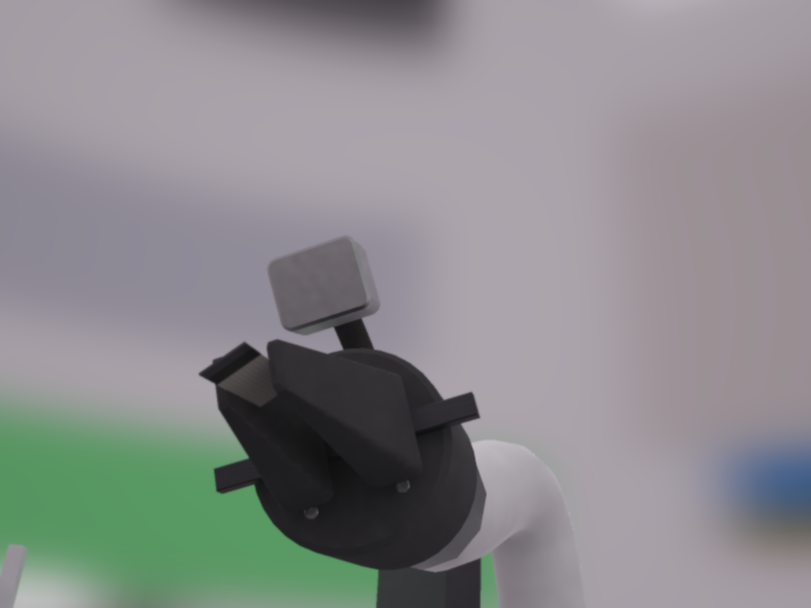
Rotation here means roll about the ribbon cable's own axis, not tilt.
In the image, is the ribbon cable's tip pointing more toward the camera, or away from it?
Toward

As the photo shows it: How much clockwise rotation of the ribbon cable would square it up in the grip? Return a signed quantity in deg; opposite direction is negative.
19
